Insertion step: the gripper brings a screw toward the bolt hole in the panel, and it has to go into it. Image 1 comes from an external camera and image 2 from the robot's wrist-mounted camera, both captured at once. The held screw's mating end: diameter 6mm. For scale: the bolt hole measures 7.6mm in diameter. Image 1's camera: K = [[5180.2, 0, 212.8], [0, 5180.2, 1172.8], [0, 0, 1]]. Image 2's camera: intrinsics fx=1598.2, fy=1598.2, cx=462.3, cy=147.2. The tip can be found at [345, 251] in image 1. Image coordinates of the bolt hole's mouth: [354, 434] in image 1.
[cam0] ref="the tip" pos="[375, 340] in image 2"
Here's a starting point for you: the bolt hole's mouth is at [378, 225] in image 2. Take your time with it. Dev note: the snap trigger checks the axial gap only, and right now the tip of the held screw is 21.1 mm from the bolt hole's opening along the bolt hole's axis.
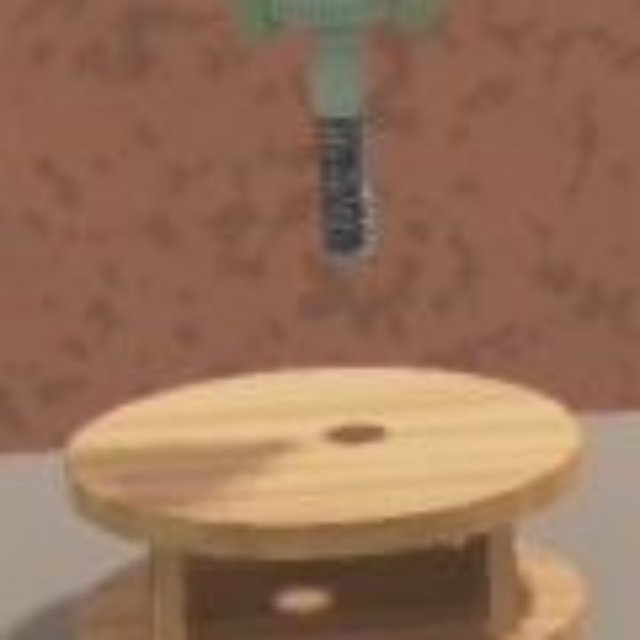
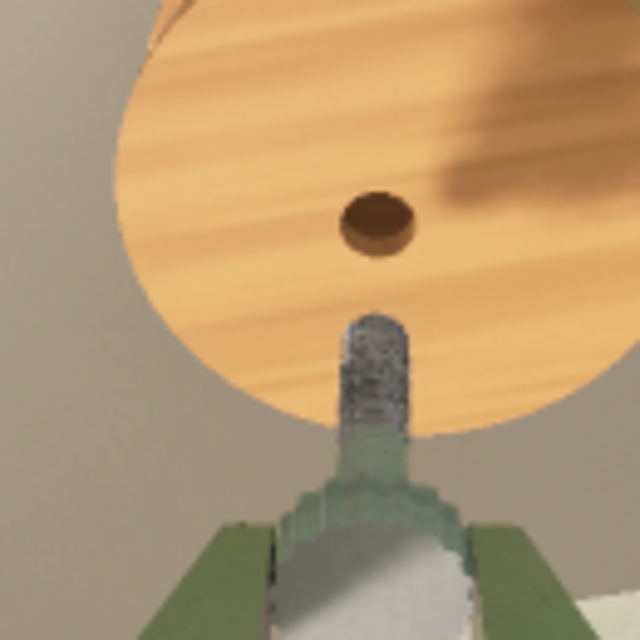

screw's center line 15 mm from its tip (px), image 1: [339, 115]
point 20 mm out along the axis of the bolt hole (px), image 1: [346, 258]
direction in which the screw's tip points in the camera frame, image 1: [0.06, 0.90, 0.42]
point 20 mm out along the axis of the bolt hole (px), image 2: [376, 341]
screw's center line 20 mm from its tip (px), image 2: [373, 492]
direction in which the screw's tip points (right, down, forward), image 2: [-0.04, -0.46, 0.88]
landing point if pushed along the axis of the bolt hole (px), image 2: [378, 217]
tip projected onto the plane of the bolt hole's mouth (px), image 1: [354, 436]
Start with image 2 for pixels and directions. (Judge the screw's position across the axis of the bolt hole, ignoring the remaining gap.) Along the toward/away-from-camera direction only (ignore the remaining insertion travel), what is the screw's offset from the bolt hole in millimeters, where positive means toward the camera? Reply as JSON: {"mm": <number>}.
{"mm": 0.9}
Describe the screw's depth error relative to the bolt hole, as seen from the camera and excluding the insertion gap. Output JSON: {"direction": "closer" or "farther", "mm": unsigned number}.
{"direction": "closer", "mm": 0.9}
